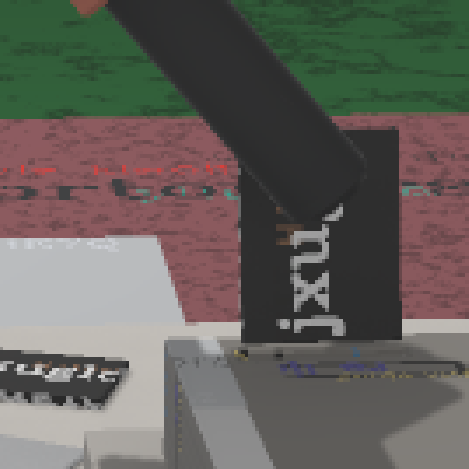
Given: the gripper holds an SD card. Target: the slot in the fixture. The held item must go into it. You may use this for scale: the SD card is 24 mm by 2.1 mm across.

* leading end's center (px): (321, 341)
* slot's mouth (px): (320, 351)
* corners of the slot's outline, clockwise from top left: (233, 349), (402, 346), (408, 354), (237, 357)
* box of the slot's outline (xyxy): [233, 346, 408, 357]
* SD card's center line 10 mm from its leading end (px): (320, 275)
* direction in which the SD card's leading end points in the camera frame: [0.03, 1.00, 0.06]
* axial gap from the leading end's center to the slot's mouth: 2 mm
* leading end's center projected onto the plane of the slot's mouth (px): (321, 351)

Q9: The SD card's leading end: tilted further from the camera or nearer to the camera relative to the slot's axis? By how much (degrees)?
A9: 9 degrees nearer

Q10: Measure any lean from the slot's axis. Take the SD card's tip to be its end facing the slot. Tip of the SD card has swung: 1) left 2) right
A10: 2

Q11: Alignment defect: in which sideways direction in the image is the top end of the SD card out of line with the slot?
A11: Left

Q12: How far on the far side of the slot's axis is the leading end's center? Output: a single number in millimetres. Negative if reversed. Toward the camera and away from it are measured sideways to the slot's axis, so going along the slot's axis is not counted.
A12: 0
